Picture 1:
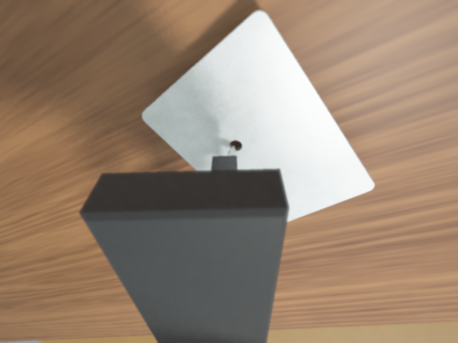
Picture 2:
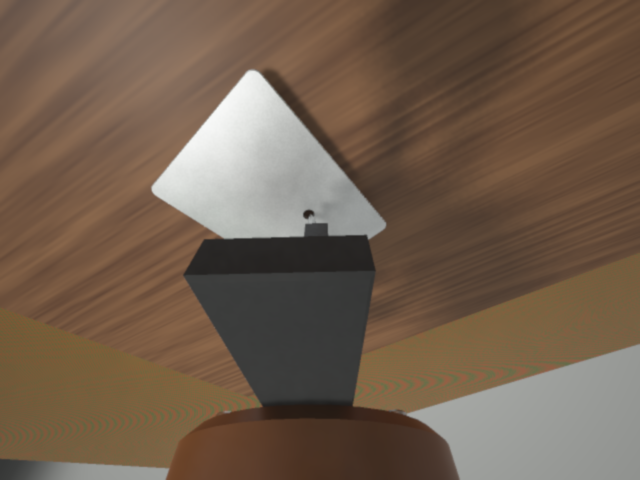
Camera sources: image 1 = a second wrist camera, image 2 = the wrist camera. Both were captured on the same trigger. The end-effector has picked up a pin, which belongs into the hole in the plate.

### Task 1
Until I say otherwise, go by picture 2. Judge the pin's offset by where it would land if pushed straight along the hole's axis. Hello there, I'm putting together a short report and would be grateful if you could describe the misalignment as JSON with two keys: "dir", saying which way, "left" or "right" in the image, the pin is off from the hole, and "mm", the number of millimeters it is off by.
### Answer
{"dir": "right", "mm": 1.1}
